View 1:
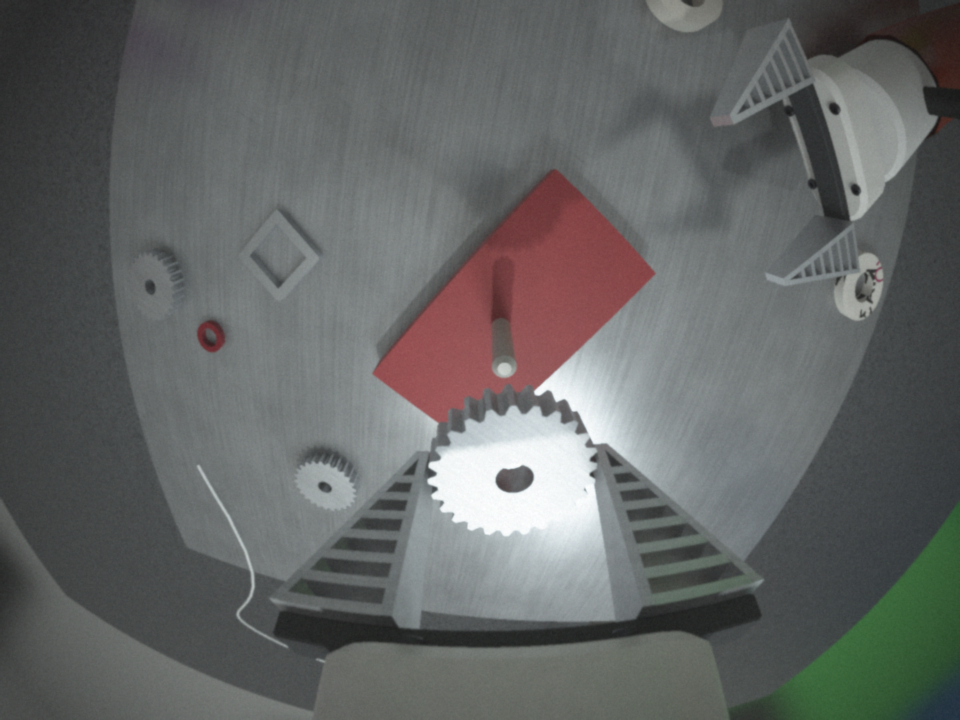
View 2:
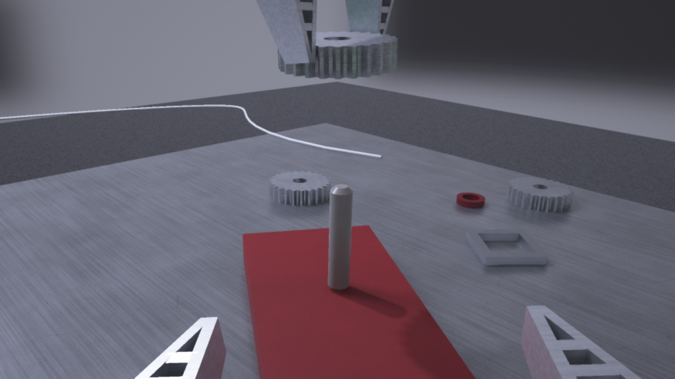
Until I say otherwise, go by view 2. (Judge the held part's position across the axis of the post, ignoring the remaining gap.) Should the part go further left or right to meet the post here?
right

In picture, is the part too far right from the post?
No

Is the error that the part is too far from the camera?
Yes

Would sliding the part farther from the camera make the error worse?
Yes

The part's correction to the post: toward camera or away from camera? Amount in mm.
Toward camera, 1.9 mm.

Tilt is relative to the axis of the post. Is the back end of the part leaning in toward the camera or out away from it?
toward

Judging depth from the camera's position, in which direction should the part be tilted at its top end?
Away from the camera's position

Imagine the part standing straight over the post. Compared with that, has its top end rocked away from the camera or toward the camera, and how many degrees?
Toward the camera, 3 degrees.

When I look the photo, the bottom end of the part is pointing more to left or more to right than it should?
right

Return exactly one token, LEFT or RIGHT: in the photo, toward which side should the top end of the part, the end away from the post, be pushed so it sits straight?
RIGHT

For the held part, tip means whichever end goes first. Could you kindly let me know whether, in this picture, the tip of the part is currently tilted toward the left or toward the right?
The tip is tilted toward the right.
